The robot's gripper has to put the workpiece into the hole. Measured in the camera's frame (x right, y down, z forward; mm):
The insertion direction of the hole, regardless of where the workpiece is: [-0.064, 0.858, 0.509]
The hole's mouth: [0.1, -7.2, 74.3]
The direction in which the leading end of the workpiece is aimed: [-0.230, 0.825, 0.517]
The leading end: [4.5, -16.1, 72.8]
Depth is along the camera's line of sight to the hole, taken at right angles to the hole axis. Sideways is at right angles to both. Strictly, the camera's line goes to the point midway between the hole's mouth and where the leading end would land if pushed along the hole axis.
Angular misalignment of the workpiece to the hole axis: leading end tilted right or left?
left
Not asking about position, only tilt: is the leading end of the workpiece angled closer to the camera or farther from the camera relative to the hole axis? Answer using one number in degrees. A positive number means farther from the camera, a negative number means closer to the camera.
+1
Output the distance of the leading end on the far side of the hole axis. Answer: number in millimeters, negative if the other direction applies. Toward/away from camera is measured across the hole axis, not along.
+3.5
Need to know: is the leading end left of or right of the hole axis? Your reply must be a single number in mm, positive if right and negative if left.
+3.7
